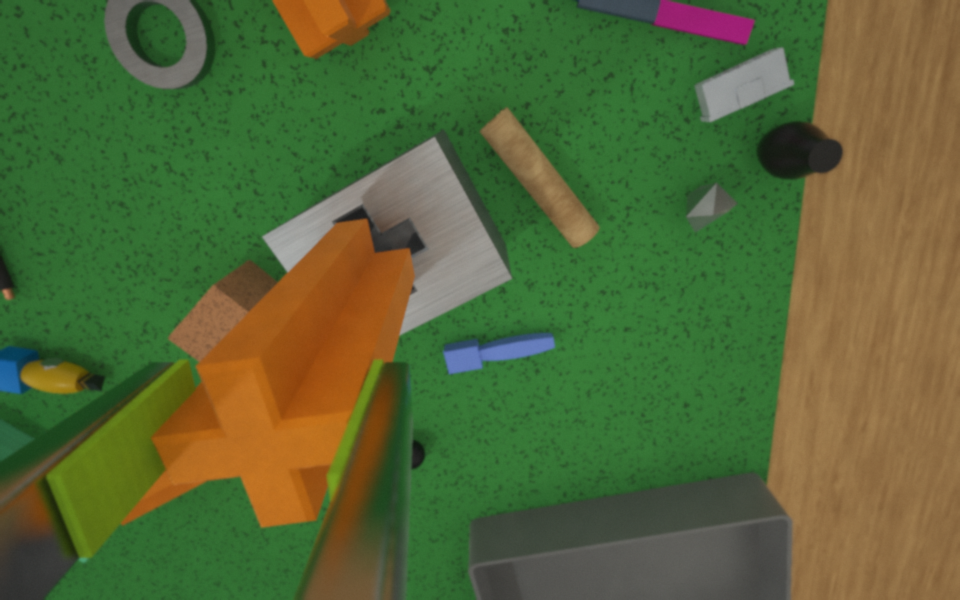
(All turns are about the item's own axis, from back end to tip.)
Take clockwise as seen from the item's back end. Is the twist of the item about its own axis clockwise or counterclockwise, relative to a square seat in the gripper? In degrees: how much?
Counterclockwise, 8°
